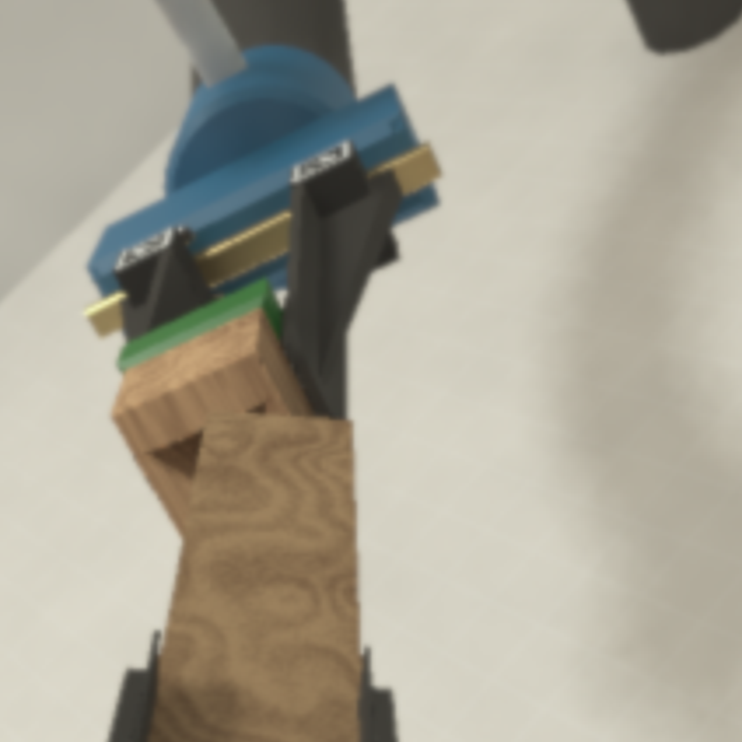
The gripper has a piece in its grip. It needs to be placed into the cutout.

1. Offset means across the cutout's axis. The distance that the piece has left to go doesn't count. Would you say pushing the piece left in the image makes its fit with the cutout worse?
No
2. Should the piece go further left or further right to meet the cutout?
left
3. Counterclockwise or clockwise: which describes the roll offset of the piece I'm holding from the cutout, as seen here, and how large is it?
Clockwise, 30°.
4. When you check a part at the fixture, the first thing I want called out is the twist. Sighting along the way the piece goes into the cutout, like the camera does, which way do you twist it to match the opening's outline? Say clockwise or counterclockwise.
counterclockwise
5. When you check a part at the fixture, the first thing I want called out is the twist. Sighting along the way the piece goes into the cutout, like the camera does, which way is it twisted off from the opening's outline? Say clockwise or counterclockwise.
clockwise
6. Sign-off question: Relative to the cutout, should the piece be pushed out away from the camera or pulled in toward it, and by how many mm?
Out away from the camera, 13.7 mm
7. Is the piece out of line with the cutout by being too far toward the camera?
Yes
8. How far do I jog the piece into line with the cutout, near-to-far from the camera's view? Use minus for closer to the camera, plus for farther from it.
+13.7 mm
